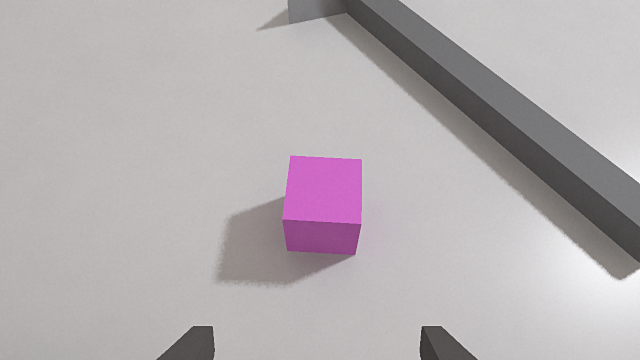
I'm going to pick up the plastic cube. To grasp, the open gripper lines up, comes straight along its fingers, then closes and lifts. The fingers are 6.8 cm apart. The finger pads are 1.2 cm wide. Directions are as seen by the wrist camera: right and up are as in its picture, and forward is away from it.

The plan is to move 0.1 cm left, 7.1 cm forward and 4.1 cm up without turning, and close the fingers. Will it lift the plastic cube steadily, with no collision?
Yes.
